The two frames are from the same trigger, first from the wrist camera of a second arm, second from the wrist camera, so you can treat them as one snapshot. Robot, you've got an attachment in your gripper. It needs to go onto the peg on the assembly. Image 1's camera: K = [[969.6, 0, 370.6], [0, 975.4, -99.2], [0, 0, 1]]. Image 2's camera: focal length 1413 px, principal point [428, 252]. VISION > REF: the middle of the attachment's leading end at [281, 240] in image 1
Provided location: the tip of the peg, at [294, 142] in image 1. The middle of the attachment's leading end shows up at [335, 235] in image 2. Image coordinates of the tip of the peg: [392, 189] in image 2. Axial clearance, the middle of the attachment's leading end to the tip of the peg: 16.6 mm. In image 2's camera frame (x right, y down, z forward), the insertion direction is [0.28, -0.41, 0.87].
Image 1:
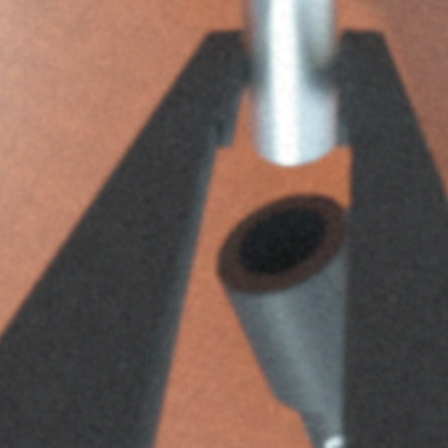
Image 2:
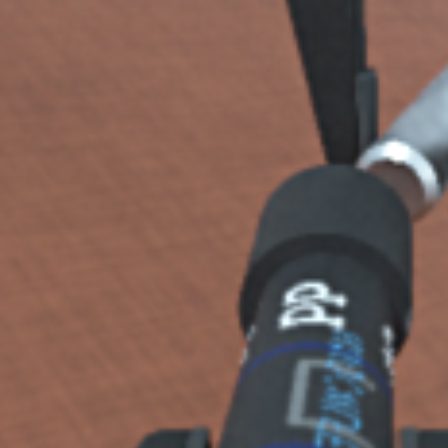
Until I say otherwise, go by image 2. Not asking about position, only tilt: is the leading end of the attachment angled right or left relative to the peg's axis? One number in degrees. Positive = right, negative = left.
-16.9
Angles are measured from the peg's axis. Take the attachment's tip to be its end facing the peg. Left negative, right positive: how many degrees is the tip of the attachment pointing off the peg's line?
-16.9°
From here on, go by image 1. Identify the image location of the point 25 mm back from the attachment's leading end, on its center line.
[335, 368]
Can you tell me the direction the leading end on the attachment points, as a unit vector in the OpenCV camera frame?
[-0.29, -0.89, -0.36]
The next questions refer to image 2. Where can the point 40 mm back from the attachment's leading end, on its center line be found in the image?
[315, 391]
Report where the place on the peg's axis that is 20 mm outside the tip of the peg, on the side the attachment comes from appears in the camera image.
[343, 246]
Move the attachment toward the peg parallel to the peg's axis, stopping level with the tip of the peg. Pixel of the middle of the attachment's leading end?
[376, 188]
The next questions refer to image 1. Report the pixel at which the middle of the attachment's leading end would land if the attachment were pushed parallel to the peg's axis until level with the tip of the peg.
[277, 142]
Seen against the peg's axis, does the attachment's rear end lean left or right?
Right
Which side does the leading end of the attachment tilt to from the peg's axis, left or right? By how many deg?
Left, 16.7°
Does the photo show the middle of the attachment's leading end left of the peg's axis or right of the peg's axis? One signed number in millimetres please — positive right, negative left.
-2
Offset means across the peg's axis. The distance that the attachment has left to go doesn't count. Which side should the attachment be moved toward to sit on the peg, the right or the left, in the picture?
right
